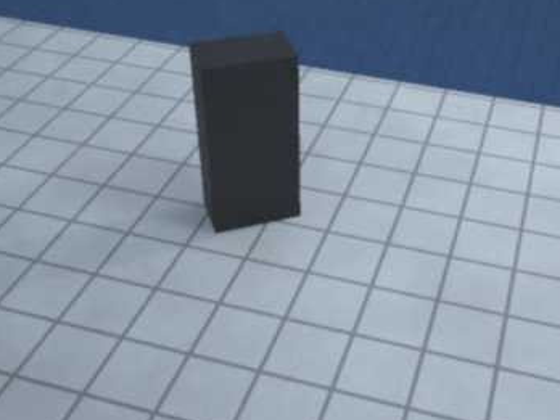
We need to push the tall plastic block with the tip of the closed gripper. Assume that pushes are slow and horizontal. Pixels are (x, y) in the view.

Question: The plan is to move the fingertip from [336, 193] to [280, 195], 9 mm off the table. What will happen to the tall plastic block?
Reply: It slides along with almost no turn.
